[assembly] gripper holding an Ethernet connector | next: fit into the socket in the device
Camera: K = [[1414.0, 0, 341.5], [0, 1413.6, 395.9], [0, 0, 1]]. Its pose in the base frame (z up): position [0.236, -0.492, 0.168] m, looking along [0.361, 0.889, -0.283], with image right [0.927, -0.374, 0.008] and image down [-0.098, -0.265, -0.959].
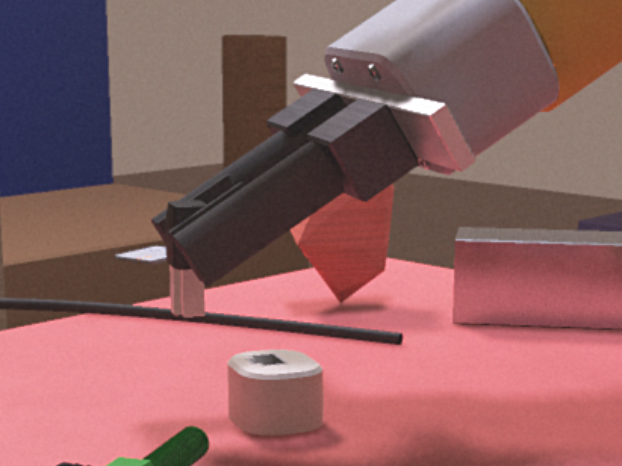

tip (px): [190, 312]
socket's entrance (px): [268, 359]
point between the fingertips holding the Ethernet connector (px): [178, 252]
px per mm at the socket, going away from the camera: 0.8
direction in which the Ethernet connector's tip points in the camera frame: [-0.01, 0.96, 0.28]
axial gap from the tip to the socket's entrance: 18 mm
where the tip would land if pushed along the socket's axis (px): [191, 367]

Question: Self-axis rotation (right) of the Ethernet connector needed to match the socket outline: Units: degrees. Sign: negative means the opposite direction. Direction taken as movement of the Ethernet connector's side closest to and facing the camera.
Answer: 3

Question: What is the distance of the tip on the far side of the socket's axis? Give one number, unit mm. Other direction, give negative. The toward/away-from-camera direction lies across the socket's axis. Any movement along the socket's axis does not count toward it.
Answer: -8

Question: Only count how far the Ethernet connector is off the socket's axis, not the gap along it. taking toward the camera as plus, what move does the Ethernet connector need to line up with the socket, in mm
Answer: -8 mm

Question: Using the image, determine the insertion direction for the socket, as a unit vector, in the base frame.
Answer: [0.00, 0.00, -1.00]

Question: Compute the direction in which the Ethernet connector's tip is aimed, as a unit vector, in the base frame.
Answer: [0.00, 0.00, -1.00]

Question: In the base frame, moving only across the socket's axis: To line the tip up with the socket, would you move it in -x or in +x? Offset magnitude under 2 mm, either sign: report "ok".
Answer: +x

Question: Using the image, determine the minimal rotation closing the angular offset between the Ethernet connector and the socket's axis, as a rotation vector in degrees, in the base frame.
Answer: [0, 0, 0]
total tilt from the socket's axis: 0°
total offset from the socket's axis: 26 mm
